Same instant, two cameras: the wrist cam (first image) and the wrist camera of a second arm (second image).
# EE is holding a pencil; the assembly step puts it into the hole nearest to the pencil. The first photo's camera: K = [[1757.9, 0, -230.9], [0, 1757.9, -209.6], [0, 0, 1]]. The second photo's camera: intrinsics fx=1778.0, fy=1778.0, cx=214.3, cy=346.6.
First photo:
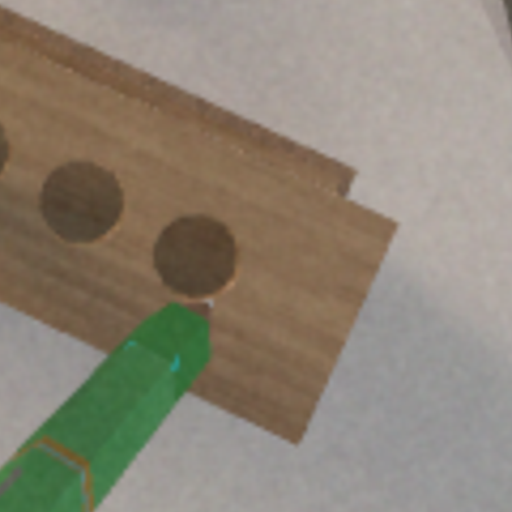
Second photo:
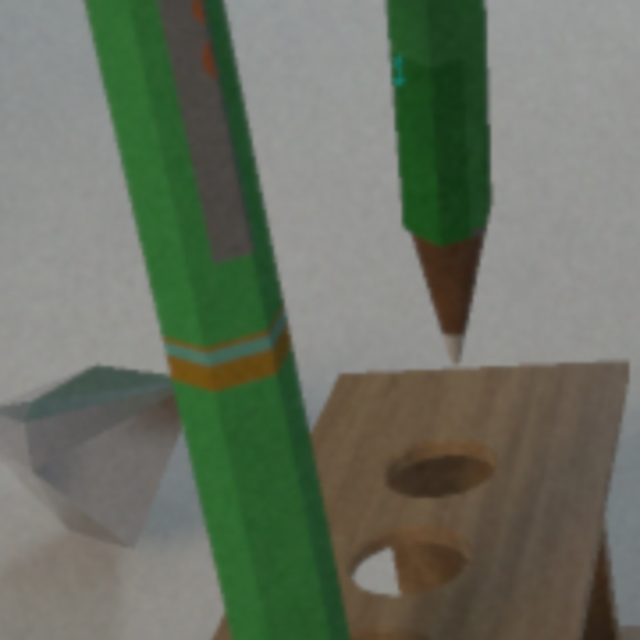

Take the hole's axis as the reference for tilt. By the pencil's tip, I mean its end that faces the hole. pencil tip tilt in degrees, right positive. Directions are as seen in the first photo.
19
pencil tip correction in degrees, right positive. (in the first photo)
-19
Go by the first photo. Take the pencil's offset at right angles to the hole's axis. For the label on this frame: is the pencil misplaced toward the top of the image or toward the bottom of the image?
Bottom
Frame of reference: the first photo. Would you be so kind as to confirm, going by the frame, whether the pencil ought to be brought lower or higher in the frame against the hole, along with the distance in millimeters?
Higher, 2.7 mm
